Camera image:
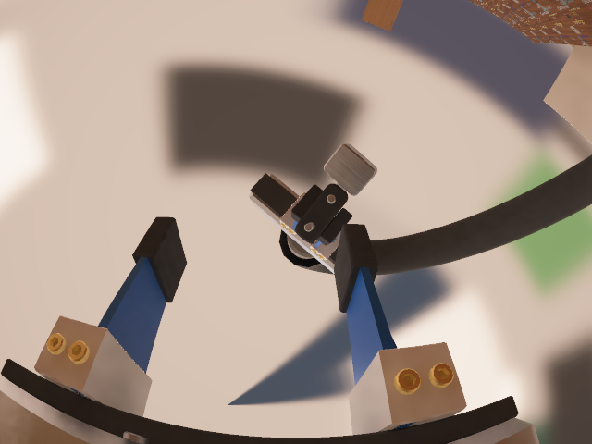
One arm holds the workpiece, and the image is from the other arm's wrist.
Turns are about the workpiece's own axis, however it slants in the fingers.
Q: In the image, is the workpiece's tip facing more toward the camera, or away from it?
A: Toward
